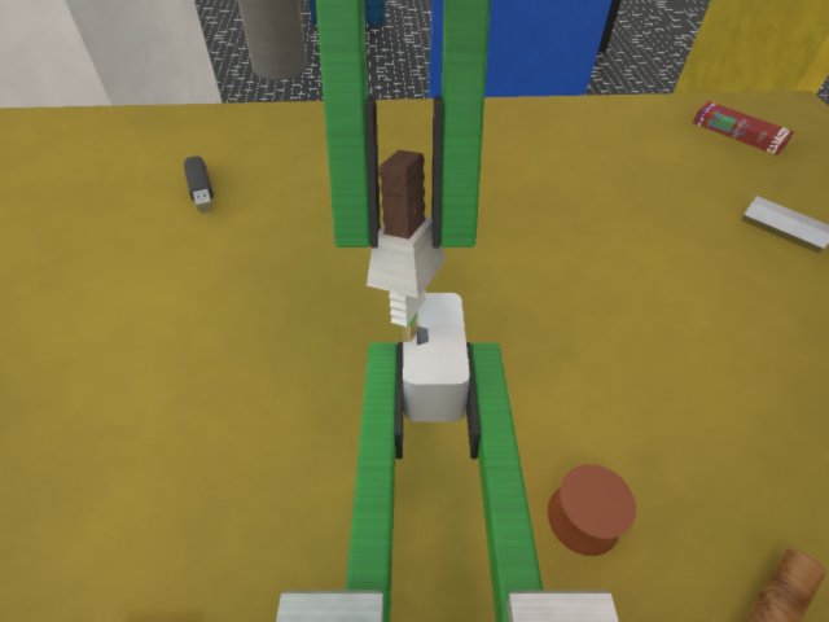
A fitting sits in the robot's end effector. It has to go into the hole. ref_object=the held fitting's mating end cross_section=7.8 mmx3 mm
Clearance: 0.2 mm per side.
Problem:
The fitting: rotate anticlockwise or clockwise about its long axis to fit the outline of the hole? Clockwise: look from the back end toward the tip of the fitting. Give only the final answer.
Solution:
Anticlockwise
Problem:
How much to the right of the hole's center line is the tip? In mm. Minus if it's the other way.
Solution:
-3.7
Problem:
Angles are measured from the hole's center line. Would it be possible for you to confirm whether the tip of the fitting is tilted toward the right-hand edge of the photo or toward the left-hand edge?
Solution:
It is tilted toward the right-hand edge.
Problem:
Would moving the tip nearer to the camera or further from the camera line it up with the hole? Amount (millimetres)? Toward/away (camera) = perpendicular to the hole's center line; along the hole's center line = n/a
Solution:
Further, 0.2 mm
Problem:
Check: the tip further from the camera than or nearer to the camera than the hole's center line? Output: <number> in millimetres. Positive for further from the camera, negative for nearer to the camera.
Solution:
-0.2
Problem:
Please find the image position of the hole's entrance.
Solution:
[422, 335]
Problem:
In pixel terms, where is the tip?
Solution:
[410, 335]
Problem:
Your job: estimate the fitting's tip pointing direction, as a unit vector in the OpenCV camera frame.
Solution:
[0.03, 0.78, 0.62]
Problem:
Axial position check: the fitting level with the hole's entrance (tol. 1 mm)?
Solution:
Yes
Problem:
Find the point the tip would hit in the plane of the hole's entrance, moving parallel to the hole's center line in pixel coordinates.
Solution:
[410, 335]
